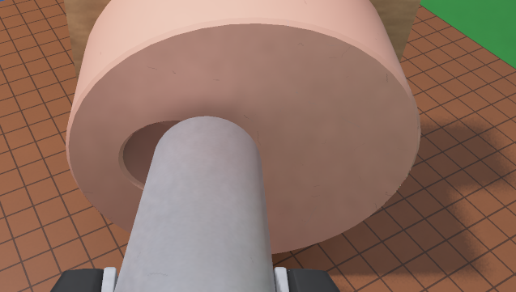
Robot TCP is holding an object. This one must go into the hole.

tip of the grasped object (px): (206, 166)
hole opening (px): (176, 161)
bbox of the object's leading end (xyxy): [153, 116, 261, 213]
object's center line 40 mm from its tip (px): (198, 266)
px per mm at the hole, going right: 3.6
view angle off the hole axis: 49 deg
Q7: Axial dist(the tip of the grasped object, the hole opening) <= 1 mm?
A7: no
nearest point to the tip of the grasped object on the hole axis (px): (175, 190)
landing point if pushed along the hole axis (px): (206, 137)
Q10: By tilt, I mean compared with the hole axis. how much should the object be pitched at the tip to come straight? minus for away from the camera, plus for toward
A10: +22°
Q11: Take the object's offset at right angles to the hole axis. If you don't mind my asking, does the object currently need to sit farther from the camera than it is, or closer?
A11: farther
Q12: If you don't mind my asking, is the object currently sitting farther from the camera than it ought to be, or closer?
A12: closer
